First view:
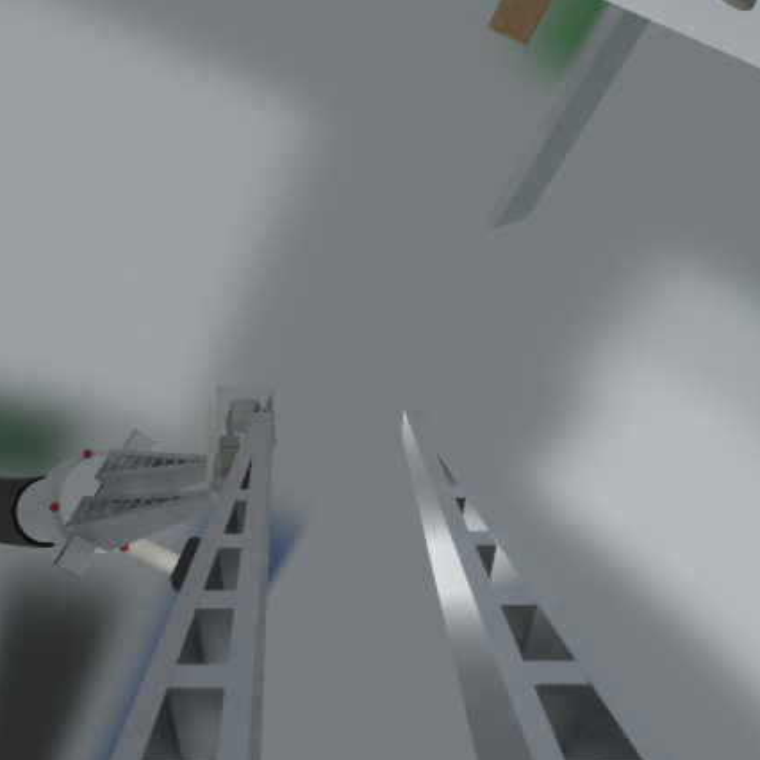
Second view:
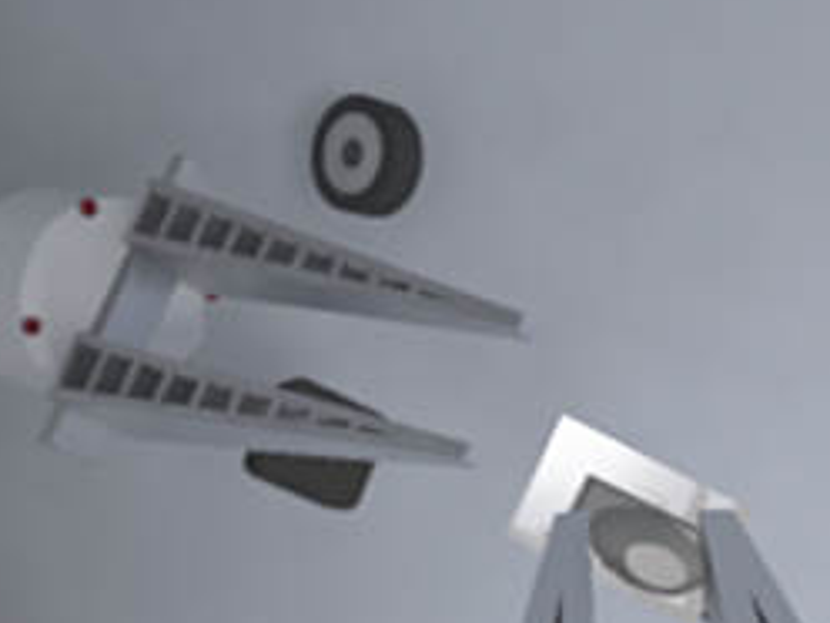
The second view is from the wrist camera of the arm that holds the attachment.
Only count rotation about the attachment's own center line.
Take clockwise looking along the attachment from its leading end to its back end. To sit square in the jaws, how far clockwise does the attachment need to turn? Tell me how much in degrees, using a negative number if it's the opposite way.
27.2

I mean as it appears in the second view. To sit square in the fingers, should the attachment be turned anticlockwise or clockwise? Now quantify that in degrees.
anticlockwise, 27.2°
